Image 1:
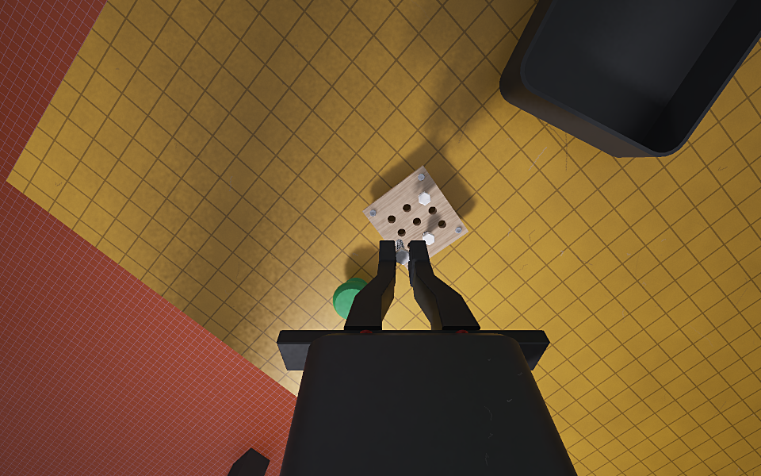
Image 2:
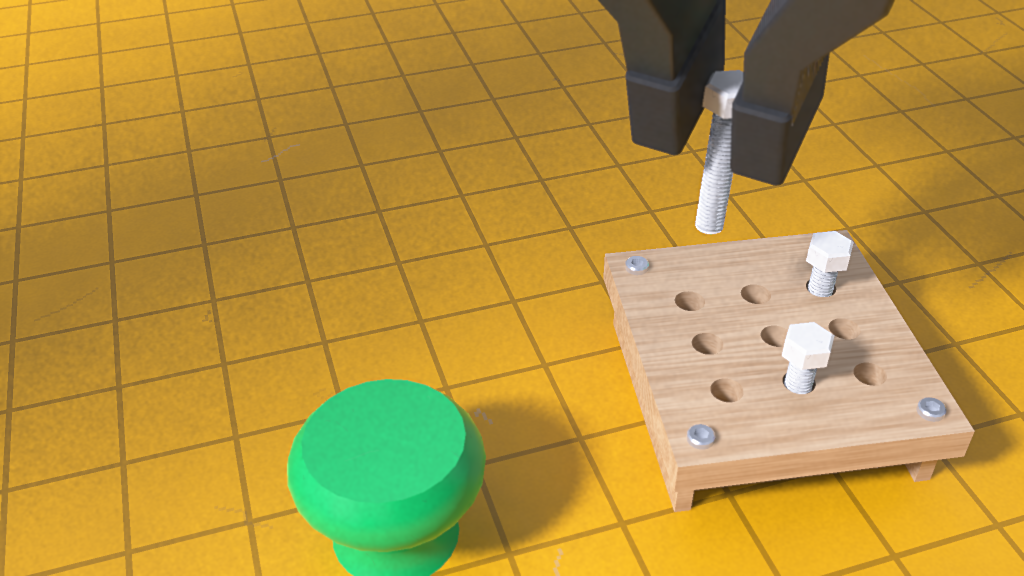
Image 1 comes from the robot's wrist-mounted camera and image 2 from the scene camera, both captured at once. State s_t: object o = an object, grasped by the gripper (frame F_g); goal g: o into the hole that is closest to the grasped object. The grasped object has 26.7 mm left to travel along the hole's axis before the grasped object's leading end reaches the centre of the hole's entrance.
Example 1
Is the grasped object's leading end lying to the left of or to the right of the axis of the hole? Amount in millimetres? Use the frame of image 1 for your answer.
3 mm left
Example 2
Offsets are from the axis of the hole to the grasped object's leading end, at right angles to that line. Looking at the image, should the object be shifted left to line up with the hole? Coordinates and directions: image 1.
No
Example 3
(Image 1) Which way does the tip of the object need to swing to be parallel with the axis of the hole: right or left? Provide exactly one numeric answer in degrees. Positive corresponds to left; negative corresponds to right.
-1
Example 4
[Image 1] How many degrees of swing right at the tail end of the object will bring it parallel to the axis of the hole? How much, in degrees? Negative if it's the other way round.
-1
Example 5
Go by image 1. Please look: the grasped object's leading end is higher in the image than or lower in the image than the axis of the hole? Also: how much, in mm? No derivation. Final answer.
0 mm
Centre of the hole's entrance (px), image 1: (401, 232)
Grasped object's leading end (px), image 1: (399, 242)
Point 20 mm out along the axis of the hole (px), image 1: (403, 240)
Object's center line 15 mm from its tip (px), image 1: (400, 249)
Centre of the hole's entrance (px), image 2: (707, 343)
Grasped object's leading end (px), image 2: (709, 226)
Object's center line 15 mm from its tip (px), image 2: (721, 154)
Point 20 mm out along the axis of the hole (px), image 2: (720, 261)
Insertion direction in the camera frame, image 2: [0.01, 0.75, 0.66]
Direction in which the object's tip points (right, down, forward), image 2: [-0.01, 0.75, 0.67]
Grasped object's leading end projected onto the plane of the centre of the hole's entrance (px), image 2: (692, 337)
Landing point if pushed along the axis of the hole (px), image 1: (397, 232)
